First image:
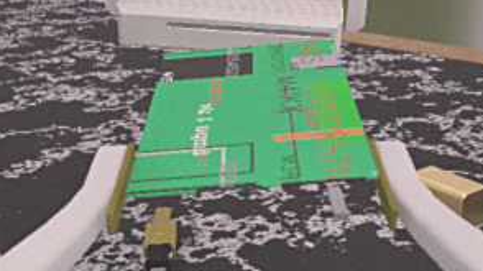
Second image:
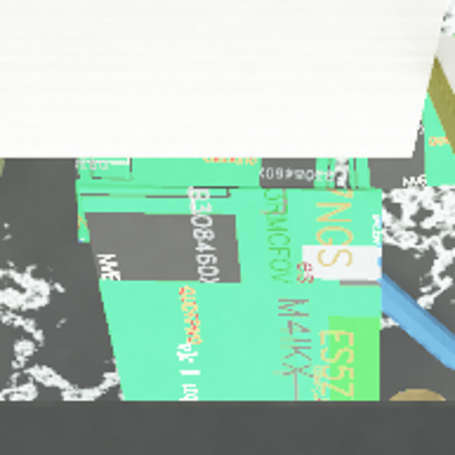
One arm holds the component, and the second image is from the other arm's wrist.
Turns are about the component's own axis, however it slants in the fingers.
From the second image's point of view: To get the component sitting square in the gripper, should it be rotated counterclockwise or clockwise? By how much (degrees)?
4° counterclockwise

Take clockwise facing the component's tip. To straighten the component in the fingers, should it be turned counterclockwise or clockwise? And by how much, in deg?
4° counterclockwise

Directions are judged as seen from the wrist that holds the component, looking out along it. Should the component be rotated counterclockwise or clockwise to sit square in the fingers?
Clockwise
